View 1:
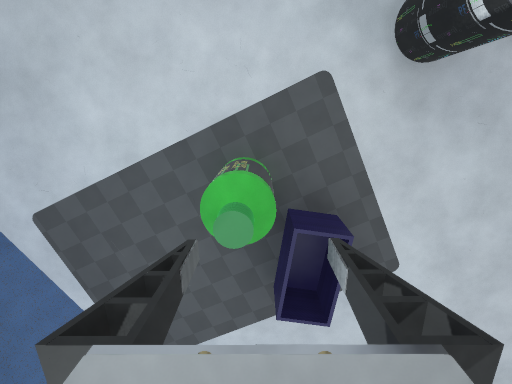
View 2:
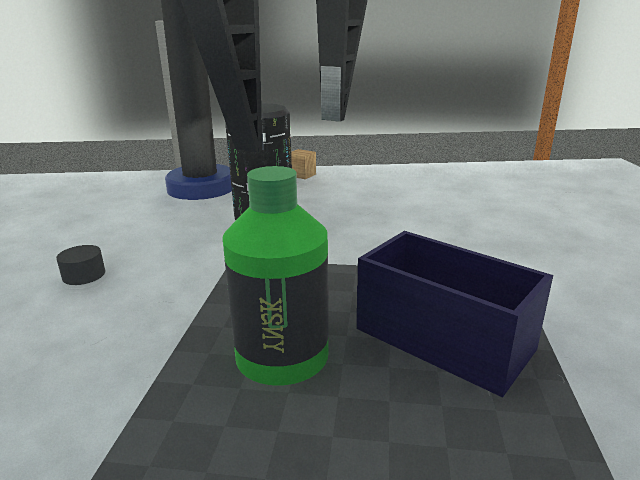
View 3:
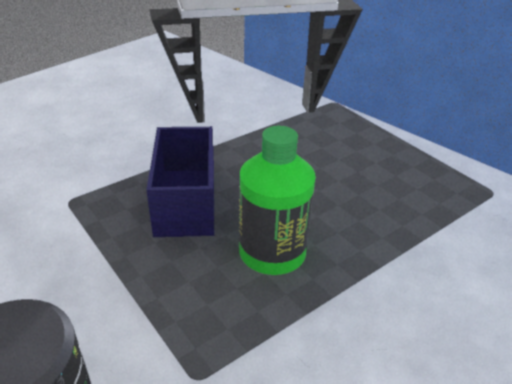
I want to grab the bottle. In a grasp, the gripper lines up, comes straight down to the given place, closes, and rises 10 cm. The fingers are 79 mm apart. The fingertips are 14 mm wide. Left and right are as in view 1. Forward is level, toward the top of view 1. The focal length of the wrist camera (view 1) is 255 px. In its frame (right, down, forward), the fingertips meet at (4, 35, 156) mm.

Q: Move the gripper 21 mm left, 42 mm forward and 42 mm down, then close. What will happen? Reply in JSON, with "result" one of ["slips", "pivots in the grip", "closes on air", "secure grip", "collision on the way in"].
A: {"result": "closes on air"}

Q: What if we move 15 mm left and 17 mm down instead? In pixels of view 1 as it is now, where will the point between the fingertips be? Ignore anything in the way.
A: (240, 236)

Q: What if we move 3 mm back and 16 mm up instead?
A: (263, 268)
